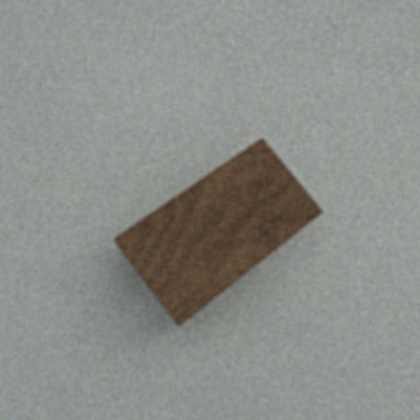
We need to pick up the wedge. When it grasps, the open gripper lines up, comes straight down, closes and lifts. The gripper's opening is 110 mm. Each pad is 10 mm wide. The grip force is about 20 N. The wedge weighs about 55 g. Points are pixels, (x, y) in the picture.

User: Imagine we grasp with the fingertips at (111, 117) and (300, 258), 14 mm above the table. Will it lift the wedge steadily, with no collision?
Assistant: Yes
